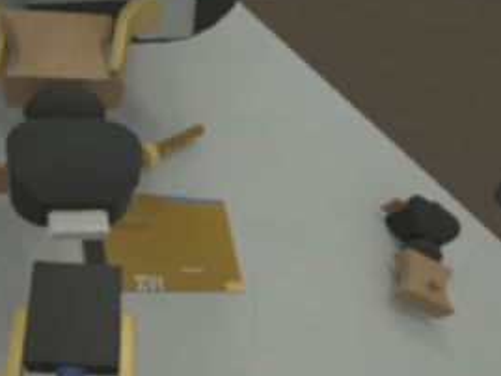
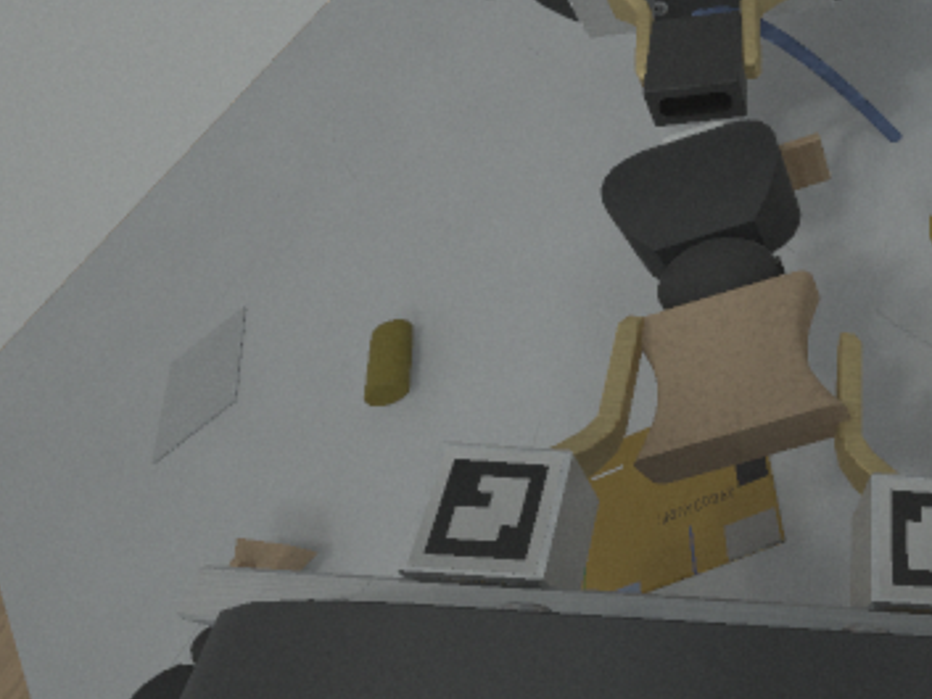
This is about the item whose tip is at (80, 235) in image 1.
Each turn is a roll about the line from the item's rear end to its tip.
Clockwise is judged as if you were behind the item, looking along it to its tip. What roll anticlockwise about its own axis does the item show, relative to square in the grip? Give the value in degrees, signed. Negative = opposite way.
+17
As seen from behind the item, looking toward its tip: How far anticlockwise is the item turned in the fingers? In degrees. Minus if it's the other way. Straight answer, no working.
+17
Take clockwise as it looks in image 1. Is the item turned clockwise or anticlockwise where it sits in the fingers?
Clockwise
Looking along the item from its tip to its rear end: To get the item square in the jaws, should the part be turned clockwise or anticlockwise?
Anticlockwise
